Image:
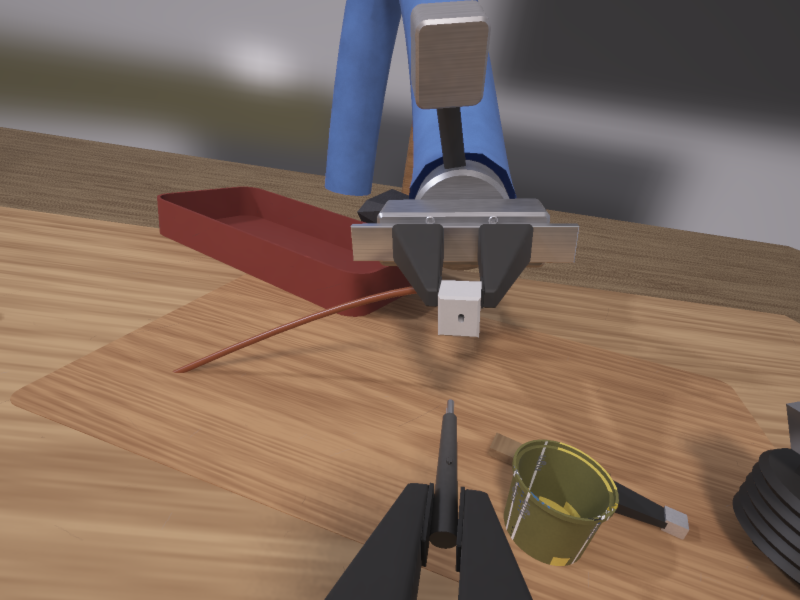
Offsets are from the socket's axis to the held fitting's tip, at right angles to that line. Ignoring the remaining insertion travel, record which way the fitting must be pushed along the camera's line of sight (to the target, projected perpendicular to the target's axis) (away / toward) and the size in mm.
Toward, 1 mm
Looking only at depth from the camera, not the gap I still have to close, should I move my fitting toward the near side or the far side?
Toward the near side.
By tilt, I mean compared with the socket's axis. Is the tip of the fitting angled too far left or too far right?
Too far left
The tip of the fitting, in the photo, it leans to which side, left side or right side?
left
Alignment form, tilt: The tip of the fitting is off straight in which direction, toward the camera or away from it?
The tip is off straight by 8° toward the camera.
